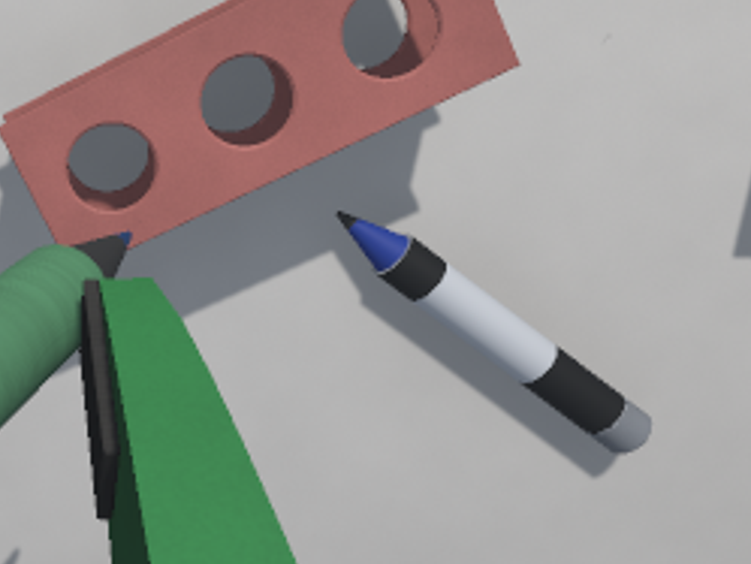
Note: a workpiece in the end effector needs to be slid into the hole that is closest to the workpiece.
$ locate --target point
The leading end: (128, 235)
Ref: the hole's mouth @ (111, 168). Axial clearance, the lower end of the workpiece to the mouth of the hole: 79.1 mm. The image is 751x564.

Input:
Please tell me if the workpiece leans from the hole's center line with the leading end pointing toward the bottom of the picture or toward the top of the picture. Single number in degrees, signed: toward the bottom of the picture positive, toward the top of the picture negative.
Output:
-1.1
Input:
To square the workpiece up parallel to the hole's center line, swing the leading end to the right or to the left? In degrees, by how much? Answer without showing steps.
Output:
Left, 19.5°
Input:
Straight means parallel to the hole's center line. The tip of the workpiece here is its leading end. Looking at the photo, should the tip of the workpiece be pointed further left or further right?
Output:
It should be pointed further left.
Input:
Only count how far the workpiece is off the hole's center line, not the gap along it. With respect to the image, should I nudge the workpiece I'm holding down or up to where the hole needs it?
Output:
down
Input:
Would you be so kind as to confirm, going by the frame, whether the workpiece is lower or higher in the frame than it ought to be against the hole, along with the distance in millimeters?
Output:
Higher, 2 mm
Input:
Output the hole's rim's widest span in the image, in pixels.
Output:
89 px
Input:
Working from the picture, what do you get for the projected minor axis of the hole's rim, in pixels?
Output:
86 px
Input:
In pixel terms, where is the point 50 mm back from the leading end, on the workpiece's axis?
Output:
(31, 318)
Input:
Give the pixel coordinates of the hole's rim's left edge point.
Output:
(67, 167)
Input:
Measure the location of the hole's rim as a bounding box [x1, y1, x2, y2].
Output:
[67, 125, 155, 211]
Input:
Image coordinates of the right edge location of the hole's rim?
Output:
(155, 169)
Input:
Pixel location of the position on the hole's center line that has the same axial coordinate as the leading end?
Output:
(127, 246)
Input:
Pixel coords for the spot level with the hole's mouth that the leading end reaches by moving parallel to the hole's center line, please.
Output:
(111, 160)
